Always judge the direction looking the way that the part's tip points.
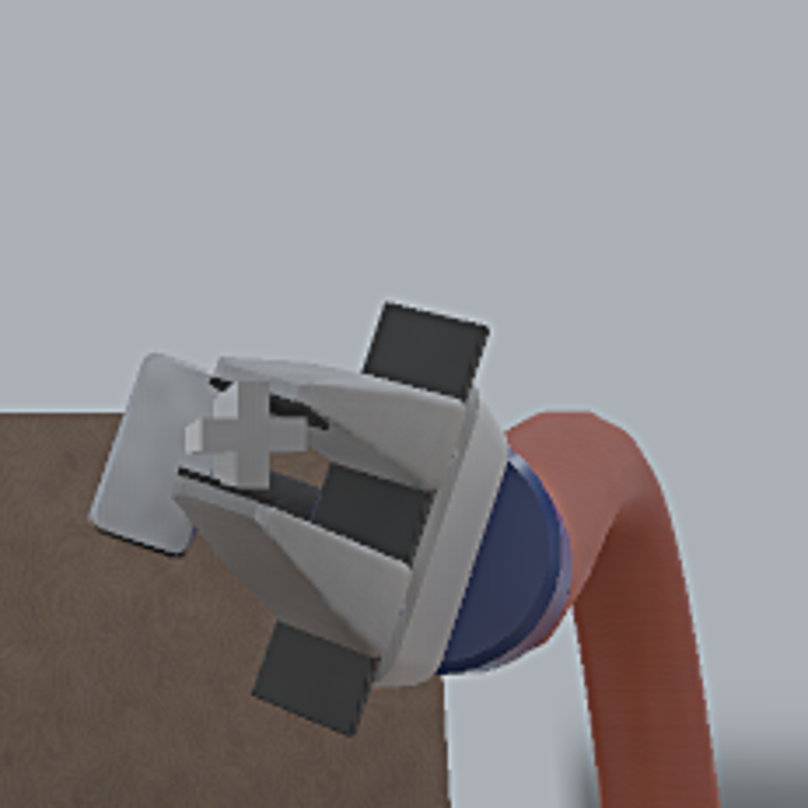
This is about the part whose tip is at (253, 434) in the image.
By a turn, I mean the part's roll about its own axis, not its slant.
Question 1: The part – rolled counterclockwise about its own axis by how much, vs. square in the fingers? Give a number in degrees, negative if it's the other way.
-19
